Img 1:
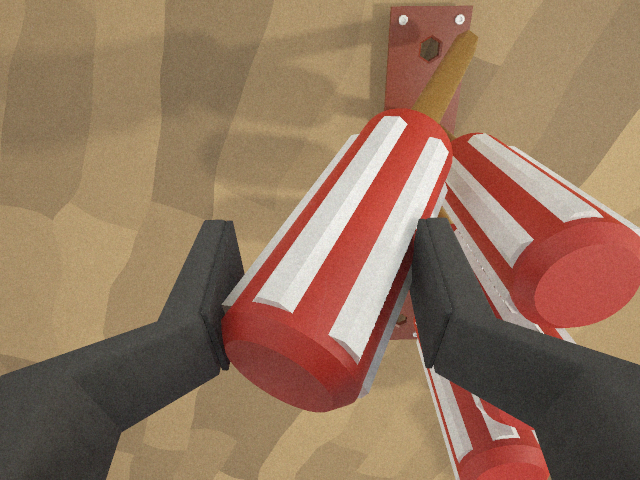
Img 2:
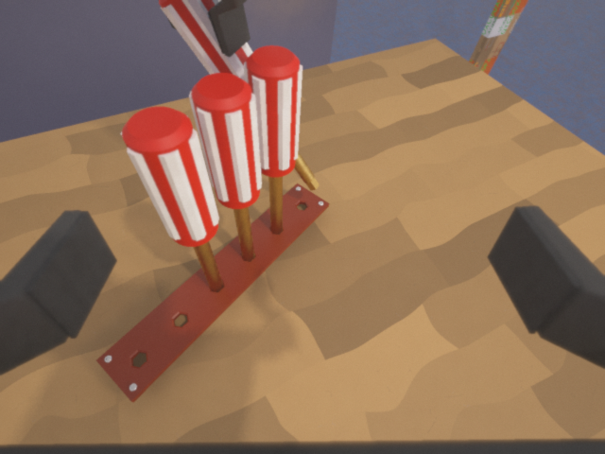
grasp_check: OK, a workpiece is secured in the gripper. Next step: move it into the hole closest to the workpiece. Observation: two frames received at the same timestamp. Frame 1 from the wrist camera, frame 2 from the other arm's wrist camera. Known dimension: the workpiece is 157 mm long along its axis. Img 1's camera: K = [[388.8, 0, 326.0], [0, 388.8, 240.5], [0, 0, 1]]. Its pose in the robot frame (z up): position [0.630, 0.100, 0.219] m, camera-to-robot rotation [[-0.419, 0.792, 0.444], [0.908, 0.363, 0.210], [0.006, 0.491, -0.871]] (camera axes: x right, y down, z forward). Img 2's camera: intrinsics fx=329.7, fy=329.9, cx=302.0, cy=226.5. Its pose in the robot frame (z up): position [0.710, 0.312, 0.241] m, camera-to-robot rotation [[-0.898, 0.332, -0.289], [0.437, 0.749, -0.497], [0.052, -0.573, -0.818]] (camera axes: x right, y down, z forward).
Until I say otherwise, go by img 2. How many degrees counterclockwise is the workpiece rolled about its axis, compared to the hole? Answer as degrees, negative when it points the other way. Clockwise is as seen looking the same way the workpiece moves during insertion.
0.0
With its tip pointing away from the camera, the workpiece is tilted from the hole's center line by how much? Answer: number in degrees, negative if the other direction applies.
-0.8
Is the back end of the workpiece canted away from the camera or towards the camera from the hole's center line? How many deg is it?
Away, 0.8°
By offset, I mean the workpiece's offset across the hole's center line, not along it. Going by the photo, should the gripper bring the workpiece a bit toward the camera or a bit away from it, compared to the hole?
A bit away from the camera, 1.0 mm.
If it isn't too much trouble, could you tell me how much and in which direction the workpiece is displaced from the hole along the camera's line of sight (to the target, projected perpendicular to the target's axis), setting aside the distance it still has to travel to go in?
1.0 mm toward the camera
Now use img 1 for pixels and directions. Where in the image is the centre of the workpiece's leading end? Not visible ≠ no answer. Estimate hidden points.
(466,42)
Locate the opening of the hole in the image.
(430,49)
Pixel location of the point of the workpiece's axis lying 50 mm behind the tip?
(437,94)
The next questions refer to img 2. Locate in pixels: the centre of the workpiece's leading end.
(314,186)
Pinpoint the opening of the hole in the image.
(301,205)
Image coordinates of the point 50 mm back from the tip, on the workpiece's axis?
(284,141)
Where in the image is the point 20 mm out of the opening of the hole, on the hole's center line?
(303,190)
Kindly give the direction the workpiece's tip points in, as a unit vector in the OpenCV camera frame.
[0.46, 0.55, 0.69]
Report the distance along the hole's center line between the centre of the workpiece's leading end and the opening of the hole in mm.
27.0 mm
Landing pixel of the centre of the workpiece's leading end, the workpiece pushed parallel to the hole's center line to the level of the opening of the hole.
(311,207)
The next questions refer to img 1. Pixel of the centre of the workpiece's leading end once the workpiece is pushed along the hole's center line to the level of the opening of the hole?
(448,39)
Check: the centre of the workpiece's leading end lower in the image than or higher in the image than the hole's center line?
Higher
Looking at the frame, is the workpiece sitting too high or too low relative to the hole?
Too high
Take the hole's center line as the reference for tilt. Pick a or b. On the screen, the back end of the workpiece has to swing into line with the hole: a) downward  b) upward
b
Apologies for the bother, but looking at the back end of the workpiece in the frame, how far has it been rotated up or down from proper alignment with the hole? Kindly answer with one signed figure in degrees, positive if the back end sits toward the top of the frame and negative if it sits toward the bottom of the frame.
-20.1°
